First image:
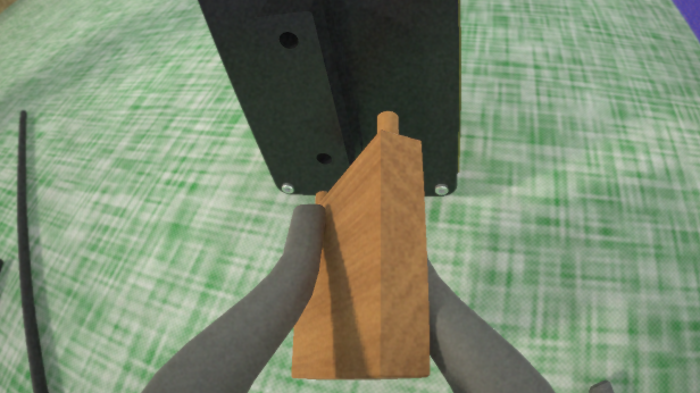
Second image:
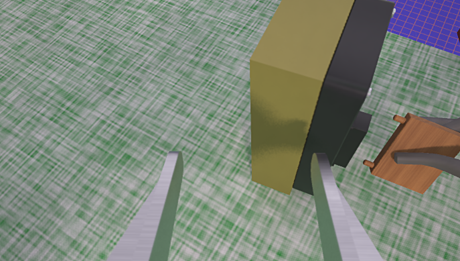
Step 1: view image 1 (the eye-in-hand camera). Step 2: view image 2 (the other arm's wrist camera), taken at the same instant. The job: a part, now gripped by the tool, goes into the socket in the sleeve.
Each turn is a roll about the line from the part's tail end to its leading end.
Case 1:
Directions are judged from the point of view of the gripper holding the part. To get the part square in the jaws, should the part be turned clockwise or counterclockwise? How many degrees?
22° counterclockwise
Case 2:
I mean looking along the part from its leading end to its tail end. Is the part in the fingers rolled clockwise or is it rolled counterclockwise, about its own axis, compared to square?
counterclockwise
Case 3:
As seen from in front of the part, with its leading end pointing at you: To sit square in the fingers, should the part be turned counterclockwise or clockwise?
clockwise
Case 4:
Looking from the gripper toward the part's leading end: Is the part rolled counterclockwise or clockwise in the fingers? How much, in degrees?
22° clockwise
